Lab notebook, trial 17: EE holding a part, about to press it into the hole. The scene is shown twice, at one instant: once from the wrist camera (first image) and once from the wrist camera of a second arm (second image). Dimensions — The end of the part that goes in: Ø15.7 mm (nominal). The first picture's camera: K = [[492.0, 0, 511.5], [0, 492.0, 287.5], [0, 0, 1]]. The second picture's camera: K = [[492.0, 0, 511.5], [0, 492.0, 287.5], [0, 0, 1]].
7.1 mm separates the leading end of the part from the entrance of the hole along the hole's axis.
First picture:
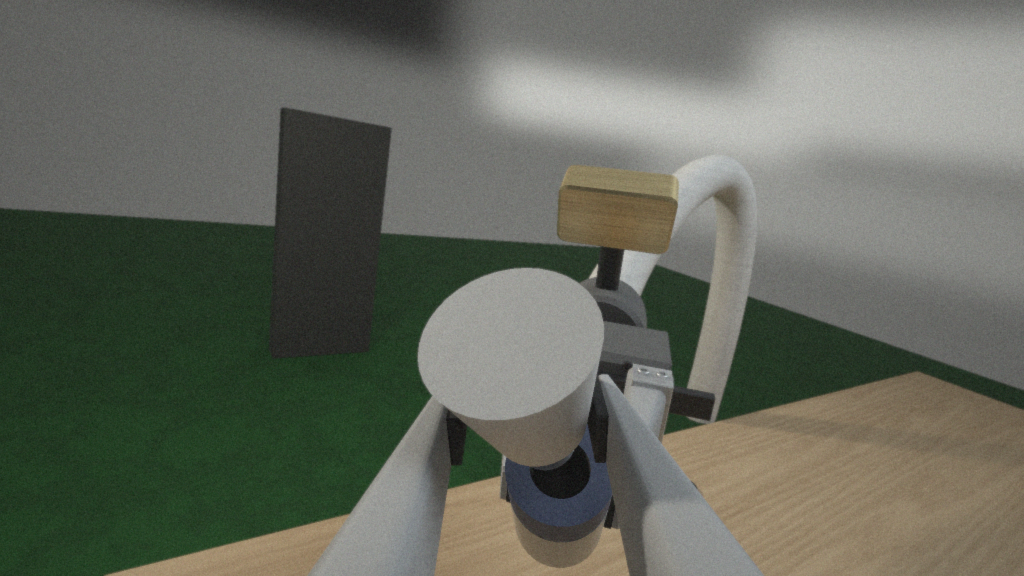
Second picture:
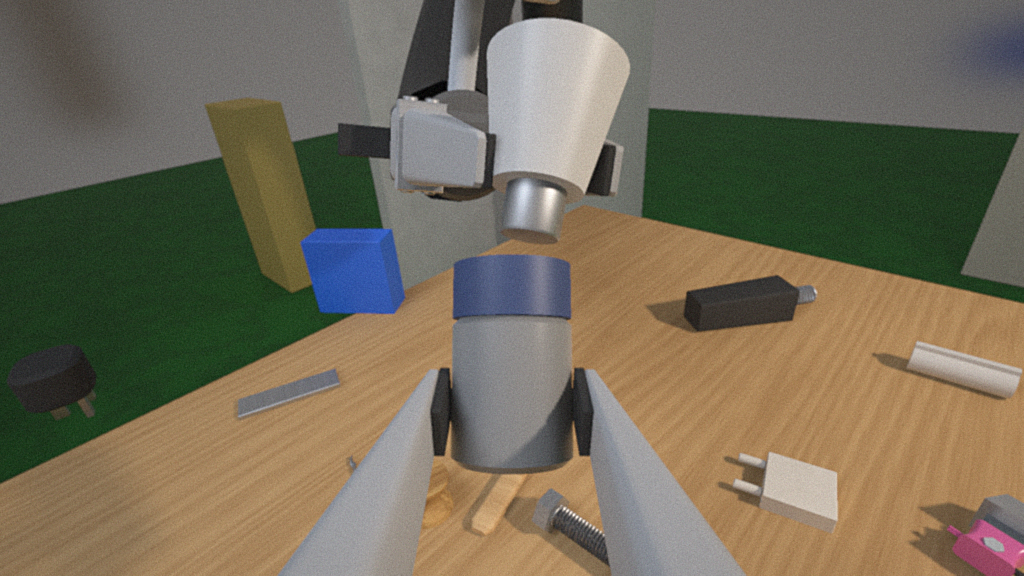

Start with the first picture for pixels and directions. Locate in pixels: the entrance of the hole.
(560, 467)
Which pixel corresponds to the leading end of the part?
(546, 442)
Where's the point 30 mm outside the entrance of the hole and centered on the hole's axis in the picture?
(561, 417)
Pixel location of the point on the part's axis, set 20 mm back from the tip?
(532, 403)
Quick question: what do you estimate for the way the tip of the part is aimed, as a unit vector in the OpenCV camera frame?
[0.21, 0.68, 0.70]
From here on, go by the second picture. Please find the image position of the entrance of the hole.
(512, 266)
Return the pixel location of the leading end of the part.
(529, 236)
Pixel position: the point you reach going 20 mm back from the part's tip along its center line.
(541, 162)
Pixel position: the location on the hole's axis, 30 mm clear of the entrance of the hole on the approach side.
(512, 155)
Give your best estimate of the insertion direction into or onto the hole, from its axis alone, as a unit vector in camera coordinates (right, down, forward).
[0.00, 0.99, -0.14]
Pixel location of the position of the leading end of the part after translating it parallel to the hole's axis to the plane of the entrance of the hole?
(529, 264)
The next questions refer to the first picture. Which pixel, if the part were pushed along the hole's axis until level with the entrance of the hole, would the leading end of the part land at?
(546, 453)
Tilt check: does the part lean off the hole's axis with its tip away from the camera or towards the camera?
Towards
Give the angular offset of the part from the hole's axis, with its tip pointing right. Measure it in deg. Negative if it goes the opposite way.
+9
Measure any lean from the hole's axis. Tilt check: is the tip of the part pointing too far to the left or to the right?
right
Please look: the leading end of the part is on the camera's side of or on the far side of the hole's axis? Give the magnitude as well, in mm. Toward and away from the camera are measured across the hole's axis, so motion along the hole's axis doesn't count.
3.7 mm to the far side
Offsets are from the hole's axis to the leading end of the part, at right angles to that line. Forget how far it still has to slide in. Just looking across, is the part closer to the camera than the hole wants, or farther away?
farther away
